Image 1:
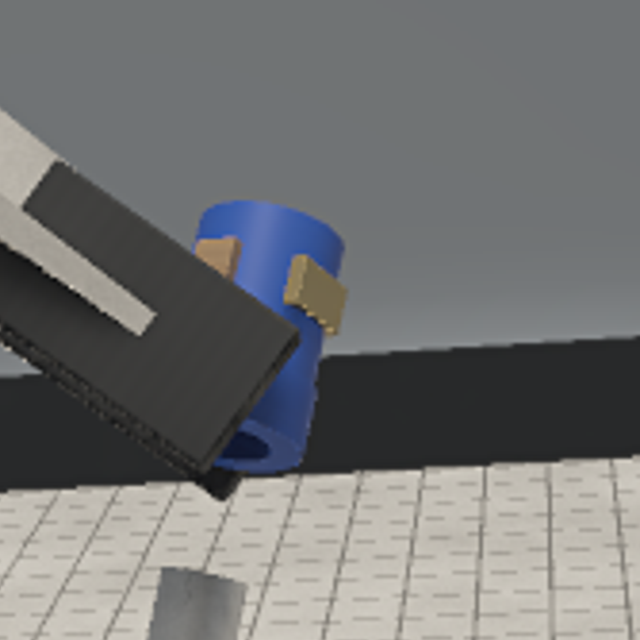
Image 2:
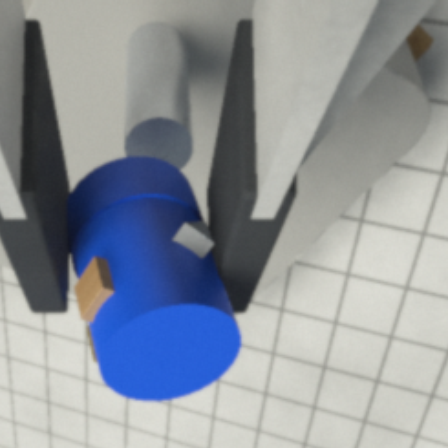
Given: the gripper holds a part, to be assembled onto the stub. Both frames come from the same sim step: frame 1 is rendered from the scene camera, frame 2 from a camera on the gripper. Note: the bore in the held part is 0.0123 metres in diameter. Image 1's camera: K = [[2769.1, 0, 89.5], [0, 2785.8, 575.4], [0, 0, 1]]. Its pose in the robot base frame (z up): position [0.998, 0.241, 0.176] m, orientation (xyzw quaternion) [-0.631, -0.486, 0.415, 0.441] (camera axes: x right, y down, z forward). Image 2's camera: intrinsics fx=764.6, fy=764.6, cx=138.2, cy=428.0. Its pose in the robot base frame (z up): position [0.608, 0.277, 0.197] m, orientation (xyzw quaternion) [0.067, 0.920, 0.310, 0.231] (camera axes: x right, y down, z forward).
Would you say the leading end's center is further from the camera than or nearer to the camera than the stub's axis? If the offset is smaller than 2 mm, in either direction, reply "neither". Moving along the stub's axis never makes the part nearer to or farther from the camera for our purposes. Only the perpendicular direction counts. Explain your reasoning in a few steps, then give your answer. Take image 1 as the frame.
Image 1: leading end at (223, 442), stub at (204, 576)
Image 2: leading end at (129, 212), stub at (158, 148)
Let g be the gap along the axis, d the offset away from image 1's camera, and s the offset to the right in image 1
s ≈ -1.1 mm
In image 1 it looks 17.1 mm out along the axis: 1.0 g - 0.09 d = 17.1
In image 2 it looks -4.7 mm across the axis (right is positive): 1.0 d + 0.07 s = -4.7
Solving: g = 16.7 mm, d = -4.6 mm
Answer: nearer
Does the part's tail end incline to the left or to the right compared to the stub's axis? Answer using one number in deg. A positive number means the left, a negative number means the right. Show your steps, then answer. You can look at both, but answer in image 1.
Leading end at (223, 442)
20 mm back along its center line: (257, 297)
If it were straight, that would be at (255, 288)
The difference has a component of 3.6 px to the right
At about 7.83 px/mm, that's 3.6 / 7.83 = 0.5 mm
Its tail end leans asin(0.5 / 20) = 1° that way, so its leading end points to the left
Answer: -1
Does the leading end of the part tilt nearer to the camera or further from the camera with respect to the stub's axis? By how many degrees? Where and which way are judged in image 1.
11° nearer
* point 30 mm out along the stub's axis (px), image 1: (252, 347)
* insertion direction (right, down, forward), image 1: [-0.21, 0.97, -0.08]
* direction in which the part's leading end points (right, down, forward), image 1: [-0.23, 0.93, -0.27]
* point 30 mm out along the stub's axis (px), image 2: (162, 277)
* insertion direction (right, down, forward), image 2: [0.00, -0.82, 0.57]
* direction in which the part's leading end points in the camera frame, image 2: [-0.19, -0.81, 0.56]
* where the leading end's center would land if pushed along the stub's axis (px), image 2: (129, 145)
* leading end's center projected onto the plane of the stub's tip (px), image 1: (197, 571)
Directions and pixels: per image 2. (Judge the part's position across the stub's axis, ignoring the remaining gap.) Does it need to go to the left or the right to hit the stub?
right
